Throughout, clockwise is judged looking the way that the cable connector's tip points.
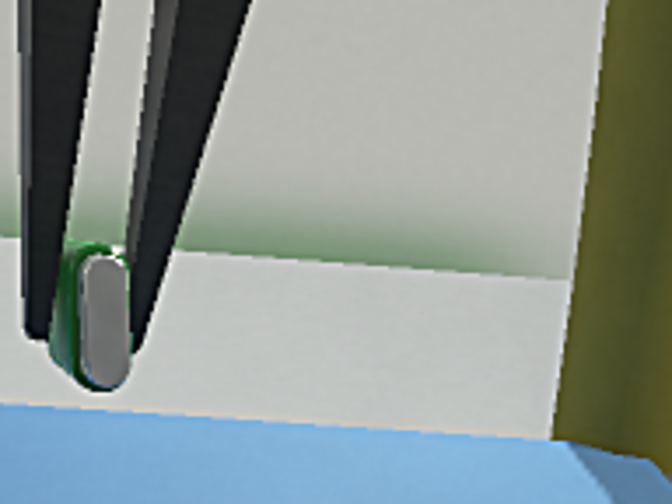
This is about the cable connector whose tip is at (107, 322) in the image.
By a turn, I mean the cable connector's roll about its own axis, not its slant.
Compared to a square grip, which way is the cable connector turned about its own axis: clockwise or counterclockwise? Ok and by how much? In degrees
clockwise, 10 degrees
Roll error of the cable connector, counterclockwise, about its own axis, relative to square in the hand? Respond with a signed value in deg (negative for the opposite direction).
-10
